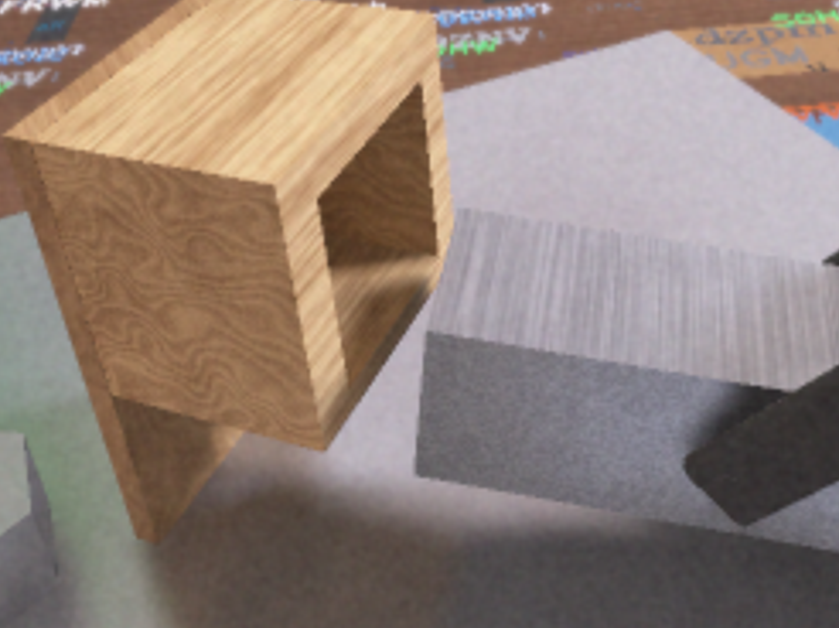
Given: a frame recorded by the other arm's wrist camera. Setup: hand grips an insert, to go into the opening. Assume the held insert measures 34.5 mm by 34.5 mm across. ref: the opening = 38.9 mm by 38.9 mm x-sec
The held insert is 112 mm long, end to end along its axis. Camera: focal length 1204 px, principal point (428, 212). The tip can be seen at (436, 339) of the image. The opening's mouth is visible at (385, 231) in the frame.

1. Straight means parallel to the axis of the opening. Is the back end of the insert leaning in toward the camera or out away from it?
away

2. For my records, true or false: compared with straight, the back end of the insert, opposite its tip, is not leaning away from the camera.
False

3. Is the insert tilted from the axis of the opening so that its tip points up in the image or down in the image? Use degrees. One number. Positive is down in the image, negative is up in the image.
2

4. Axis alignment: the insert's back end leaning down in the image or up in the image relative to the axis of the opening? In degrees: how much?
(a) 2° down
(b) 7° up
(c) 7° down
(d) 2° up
d

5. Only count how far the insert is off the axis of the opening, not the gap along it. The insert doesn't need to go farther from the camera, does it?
No, it doesn't.

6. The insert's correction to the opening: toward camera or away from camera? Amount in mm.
Toward camera, 14 mm.

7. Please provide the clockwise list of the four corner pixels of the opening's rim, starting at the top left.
(421, 78), (439, 256), (348, 388), (316, 198)

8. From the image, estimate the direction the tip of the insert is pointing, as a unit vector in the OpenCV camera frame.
[-0.98, -0.15, 0.10]

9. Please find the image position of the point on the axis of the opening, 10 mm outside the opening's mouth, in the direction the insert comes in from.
(438, 241)

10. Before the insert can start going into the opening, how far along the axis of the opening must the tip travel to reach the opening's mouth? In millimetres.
8 mm

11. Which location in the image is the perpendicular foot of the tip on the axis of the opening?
(426, 238)

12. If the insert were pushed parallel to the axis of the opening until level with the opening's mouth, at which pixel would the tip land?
(397, 330)

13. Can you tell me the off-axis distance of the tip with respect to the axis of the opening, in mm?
22 mm
